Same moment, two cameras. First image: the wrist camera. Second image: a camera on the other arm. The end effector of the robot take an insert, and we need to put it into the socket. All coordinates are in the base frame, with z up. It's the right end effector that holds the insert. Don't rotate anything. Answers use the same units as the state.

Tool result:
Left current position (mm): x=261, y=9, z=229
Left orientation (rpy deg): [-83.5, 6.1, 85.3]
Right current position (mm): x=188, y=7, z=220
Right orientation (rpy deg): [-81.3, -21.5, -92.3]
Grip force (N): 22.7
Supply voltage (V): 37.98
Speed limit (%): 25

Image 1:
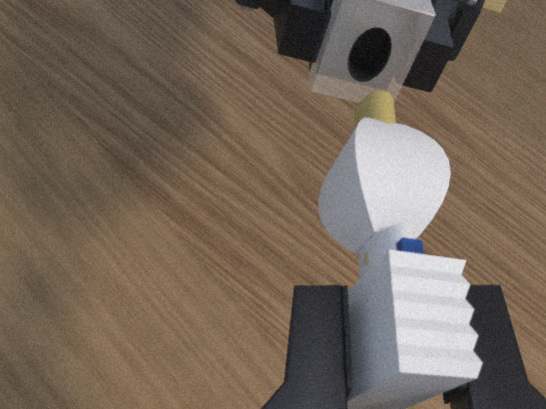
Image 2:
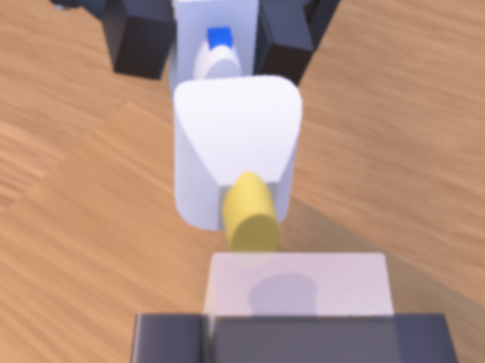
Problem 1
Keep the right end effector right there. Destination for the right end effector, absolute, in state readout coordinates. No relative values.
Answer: x=188, y=7, z=220

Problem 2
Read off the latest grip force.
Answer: 22.7 N
